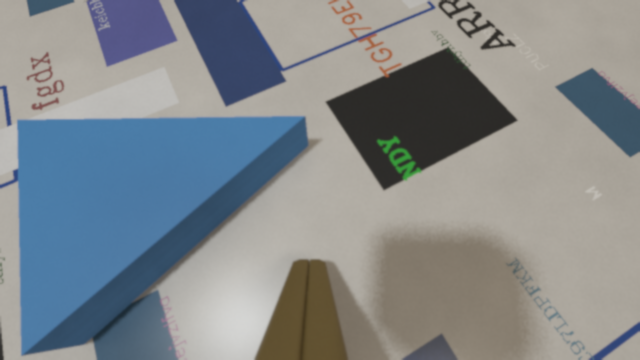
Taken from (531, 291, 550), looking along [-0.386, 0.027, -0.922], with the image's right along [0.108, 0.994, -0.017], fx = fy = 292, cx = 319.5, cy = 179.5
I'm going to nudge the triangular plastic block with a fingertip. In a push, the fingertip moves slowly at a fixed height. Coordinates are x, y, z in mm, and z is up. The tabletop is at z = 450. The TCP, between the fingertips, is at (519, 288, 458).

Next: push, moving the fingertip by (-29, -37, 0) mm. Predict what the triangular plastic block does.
It slides, and turns counterclockwise by about 10° (seen from above).
